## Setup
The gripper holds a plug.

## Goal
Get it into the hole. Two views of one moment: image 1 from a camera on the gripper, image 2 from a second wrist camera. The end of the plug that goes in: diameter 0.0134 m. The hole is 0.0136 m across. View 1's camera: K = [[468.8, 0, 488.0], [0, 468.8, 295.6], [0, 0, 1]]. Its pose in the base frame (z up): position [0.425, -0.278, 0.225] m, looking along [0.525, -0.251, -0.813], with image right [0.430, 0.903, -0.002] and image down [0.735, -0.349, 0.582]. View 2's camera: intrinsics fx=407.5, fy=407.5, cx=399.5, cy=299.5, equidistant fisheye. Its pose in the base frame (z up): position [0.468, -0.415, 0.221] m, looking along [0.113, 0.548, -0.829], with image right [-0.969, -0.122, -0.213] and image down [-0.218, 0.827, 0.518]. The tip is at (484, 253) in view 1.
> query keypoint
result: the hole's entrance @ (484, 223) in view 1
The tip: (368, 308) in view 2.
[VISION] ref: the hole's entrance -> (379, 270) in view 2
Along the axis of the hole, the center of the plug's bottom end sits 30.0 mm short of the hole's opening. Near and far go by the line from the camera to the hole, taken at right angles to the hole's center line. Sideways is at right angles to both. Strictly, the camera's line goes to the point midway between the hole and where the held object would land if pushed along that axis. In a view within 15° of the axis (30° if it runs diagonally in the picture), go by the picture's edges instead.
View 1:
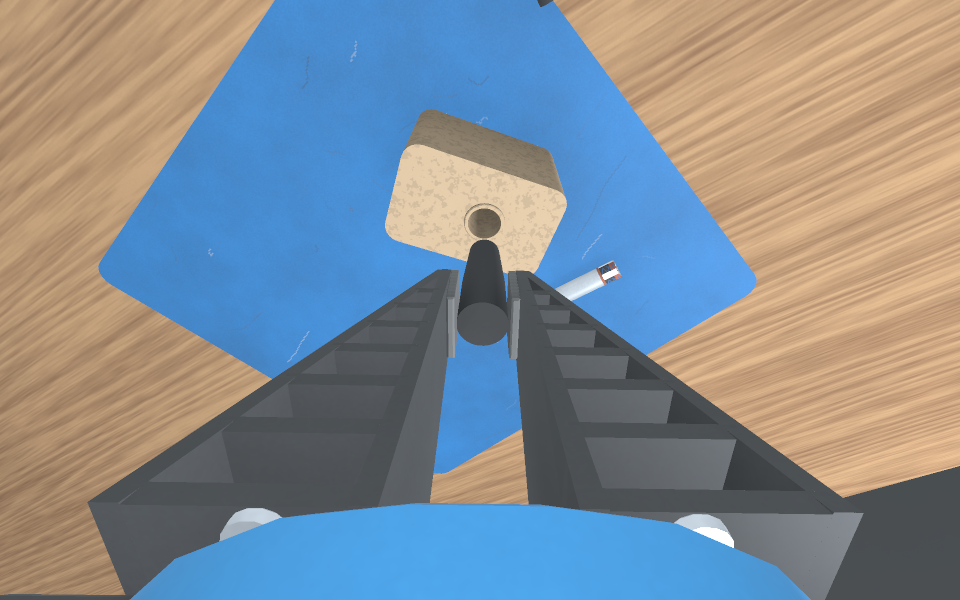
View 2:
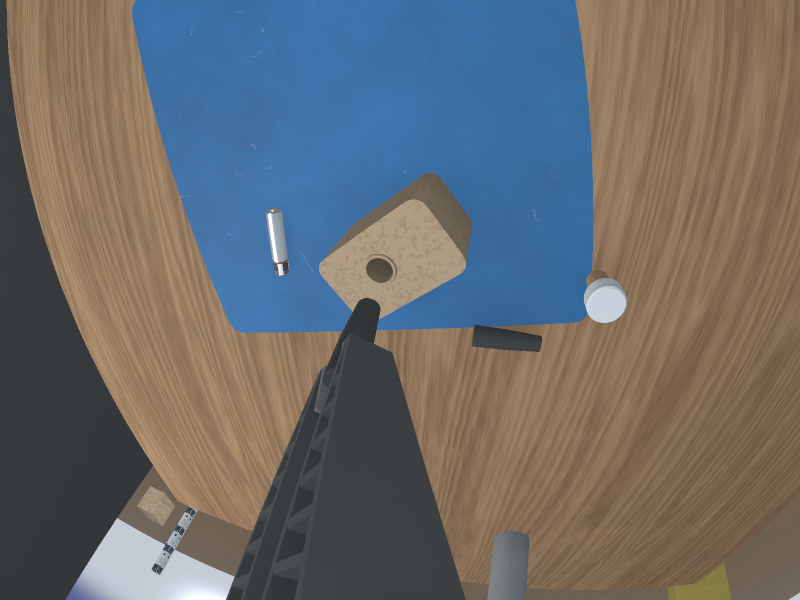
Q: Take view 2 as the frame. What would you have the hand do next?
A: Tilt the plug's back end 5 degrees to the left, pivoting on its tip. Shift the plug 3.7 mm to the left and 0.7 mm toward the viewer. Then slide it straight in.
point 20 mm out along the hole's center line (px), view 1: (483, 248)
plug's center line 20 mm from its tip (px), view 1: (483, 280)
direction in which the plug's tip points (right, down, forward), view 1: [0.00, -0.51, 0.86]
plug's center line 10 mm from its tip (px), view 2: (363, 322)
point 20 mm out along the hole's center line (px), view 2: (368, 291)
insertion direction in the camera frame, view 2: [0.21, -0.52, 0.83]
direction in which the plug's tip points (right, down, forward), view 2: [0.14, -0.56, 0.82]
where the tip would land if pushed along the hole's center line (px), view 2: (385, 275)
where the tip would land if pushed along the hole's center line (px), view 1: (485, 215)
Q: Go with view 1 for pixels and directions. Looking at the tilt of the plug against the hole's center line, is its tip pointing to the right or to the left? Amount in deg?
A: 0 degrees
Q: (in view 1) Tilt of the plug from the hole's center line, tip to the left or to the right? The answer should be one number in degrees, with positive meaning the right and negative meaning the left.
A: 0
